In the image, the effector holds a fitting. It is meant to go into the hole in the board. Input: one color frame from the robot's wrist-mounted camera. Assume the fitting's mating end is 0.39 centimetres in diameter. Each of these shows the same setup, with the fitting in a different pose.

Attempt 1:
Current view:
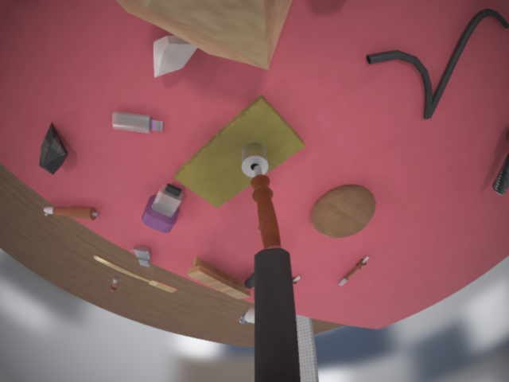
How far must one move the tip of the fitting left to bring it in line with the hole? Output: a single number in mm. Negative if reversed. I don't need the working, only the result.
1
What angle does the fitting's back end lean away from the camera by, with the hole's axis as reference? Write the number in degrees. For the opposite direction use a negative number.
-4
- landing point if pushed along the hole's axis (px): x=257, y=166
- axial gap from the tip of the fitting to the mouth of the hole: 2 mm

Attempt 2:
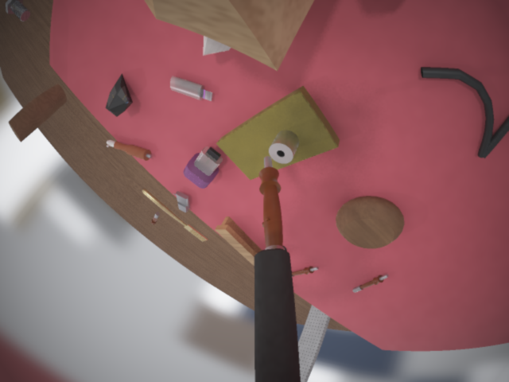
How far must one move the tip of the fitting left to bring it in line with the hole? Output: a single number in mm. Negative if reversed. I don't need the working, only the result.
-5
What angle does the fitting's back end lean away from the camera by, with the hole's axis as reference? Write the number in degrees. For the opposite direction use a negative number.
-14
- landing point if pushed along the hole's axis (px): x=275, y=146
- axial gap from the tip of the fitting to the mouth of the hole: 11 mm
